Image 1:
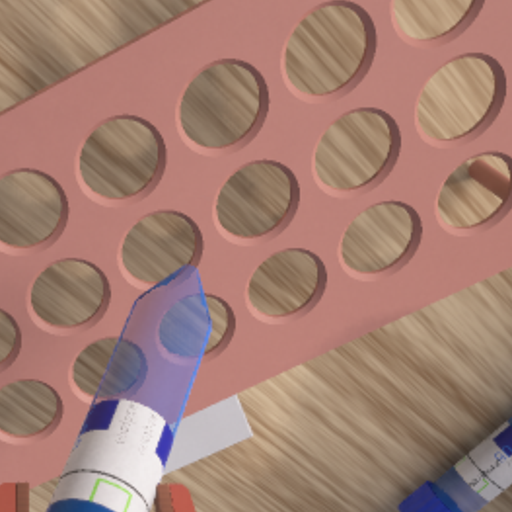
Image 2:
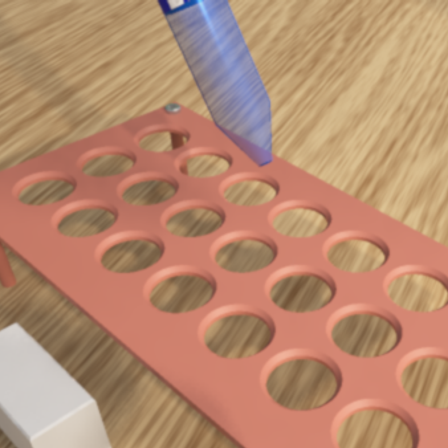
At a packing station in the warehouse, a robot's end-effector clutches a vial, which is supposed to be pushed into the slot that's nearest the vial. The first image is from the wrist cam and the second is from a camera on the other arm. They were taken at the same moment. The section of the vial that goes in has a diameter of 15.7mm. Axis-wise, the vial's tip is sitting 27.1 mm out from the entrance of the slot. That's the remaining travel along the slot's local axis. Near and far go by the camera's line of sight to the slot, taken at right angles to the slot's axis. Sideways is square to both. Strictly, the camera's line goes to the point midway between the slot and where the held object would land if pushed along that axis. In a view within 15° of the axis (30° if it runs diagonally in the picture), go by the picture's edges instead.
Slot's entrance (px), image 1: (160, 252)
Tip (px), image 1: (189, 272)
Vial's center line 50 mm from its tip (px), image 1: (116, 463)
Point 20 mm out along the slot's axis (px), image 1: (181, 292)
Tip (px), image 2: (265, 163)
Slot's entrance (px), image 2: (243, 250)
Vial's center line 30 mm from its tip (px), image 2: (216, 53)
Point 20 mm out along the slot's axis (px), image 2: (239, 193)
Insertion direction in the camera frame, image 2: [-0.03, 0.72, 0.69]
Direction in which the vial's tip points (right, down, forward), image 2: [0.38, 0.84, 0.38]
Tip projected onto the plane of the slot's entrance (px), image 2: (269, 243)
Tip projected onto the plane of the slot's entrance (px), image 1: (159, 218)
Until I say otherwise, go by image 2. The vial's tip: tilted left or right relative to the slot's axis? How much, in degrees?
Right, 21 degrees
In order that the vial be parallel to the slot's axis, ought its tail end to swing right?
Yes
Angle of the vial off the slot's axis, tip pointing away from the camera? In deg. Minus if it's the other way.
-23
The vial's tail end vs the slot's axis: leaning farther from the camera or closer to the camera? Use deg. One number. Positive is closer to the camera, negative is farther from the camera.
-23
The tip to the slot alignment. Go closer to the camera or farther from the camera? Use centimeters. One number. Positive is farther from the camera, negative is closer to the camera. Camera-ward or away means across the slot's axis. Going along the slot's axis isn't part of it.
-0.29
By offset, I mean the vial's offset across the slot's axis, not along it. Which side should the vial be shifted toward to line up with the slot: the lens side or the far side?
the lens side
